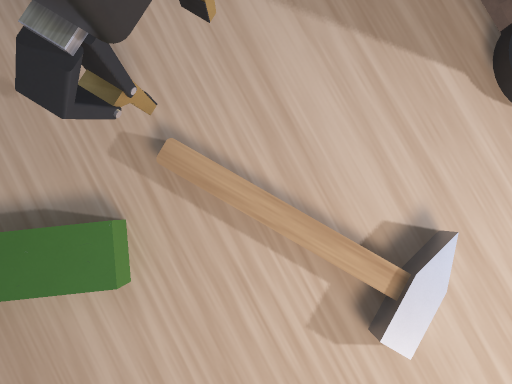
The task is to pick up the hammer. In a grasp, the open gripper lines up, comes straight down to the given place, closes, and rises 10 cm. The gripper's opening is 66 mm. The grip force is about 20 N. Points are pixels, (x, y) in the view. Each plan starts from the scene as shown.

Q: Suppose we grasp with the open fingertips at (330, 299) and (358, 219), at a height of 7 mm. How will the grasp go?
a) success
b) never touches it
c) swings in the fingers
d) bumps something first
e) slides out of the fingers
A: a

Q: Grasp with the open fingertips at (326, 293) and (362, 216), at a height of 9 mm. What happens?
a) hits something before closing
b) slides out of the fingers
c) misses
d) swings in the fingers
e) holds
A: e
